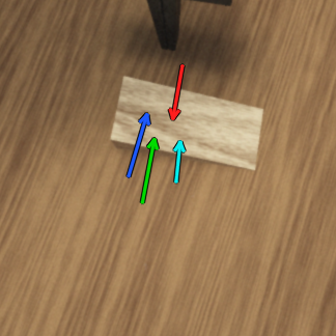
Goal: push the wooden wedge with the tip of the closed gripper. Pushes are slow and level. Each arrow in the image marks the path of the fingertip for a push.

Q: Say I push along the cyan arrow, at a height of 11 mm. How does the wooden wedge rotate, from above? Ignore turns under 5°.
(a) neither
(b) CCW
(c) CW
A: b
